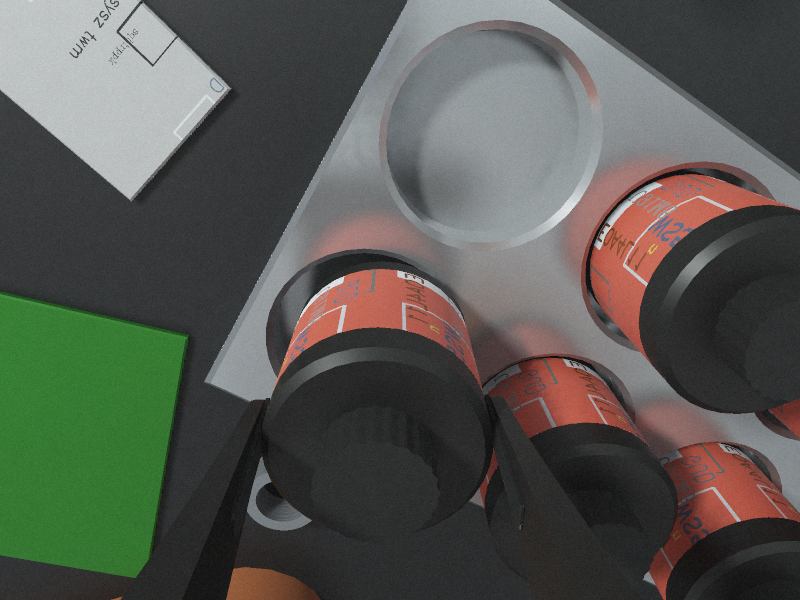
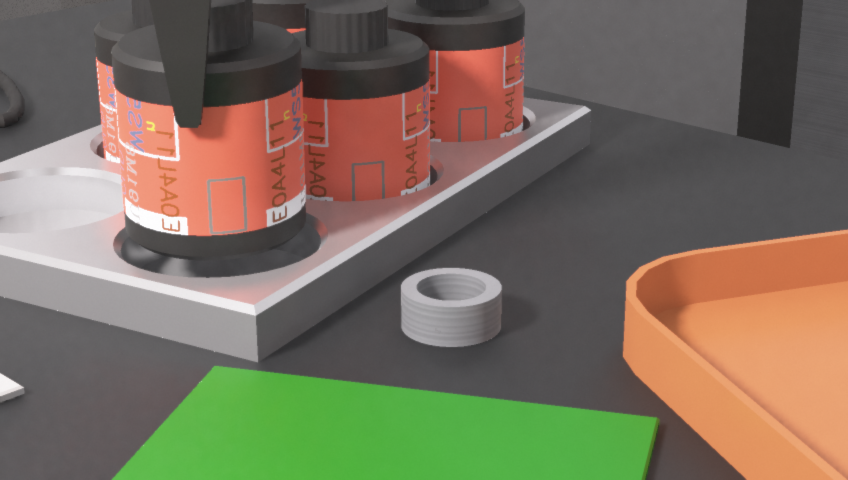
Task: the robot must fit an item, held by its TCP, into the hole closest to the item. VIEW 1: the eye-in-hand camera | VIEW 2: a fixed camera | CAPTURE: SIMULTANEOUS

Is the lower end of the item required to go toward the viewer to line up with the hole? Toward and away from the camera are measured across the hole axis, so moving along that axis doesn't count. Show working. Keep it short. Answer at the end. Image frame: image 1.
Image 1: leading end at (382, 338), hole at (365, 342)
Image 2: leading end at (216, 227), hole at (221, 236)
Let g be the gap along the axis, d the offset away from image 1's camera, and s the offset to the right in image 1
s ≈ 5.1 mm
In image 1 it looks -1.4 mm out along the axis: 0.46 g + 0.89 d - 0.03 s = -1.4
In image 2 it looks 2.7 mm out along the axis: 0.94 g - 0.05 d + 0.35 s = 2.7
Solving: g = 0.9 mm, d = -1.9 mm
So: no

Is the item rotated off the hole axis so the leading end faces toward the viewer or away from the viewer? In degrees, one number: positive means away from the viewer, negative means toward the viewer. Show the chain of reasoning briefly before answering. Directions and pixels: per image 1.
Leading end at (382, 338)
50 mm back along its center line: (377, 441)
If it were straight, that would be at (384, 439)
The difference has a component of 1.4 px away from the viewer
At about 3.68 px/mm, that's 1.4 / 3.68 = 0.4 mm
Its rear end leans asin(0.4 / 50) = 0° that way
So: 0

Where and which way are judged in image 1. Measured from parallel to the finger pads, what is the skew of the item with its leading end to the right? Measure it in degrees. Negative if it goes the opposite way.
+2

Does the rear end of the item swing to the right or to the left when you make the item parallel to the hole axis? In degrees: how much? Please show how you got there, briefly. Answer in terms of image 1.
Leading end at (382, 338)
50 mm back along its center line: (377, 441)
If it were straight, that would be at (384, 439)
The difference has a component of 7.1 px to the left
At about 4.46 px/mm, that's 7.1 / 4.46 = 1.6 mm
Its rear end leans asin(1.6 / 50) = 2° that way, so its leading end points to the right
So: 2° right

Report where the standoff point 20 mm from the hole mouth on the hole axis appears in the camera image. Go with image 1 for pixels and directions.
(364, 376)

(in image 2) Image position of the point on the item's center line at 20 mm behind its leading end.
(213, 161)

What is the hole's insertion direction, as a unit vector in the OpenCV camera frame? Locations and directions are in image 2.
[0.00, 0.93, 0.36]

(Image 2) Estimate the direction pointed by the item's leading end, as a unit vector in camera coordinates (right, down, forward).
[0.00, 0.92, 0.39]

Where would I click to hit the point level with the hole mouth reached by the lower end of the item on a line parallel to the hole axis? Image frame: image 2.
(216, 230)

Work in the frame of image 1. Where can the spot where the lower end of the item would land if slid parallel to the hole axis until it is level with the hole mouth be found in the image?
(382, 337)
